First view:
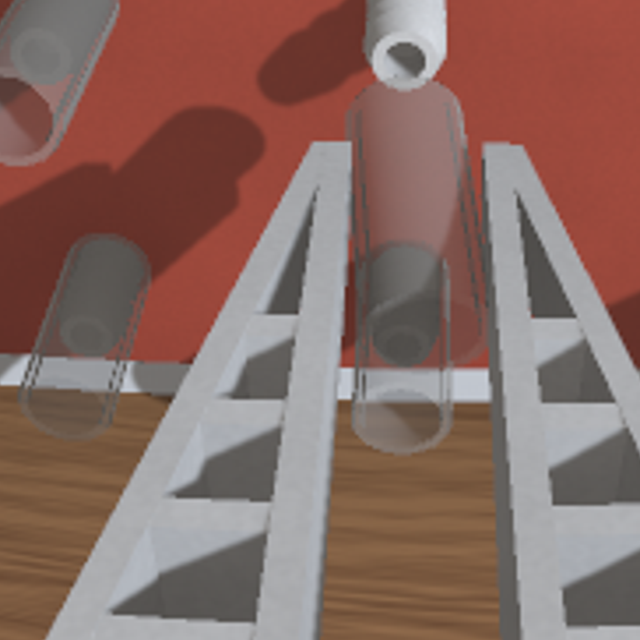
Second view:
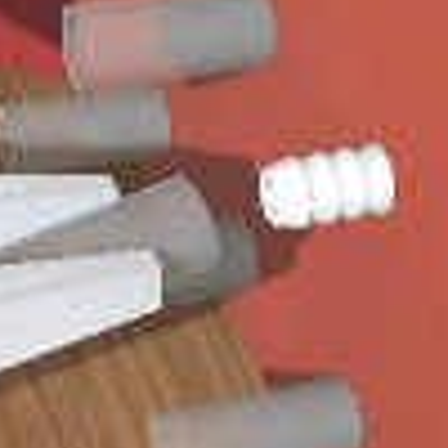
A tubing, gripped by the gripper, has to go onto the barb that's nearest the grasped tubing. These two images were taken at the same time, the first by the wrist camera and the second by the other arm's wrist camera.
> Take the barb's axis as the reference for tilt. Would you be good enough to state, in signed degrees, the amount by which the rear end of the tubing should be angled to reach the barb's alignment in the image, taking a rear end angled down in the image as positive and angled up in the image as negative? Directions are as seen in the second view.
-12°

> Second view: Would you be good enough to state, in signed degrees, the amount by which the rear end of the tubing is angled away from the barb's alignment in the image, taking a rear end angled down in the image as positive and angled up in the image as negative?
+12°

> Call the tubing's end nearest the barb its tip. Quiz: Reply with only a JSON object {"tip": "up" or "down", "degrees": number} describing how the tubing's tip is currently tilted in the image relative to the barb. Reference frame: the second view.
{"tip": "up", "degrees": 12}

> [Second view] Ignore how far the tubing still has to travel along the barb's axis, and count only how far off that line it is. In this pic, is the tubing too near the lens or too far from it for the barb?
Too far

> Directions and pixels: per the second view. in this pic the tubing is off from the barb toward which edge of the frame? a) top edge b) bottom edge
b
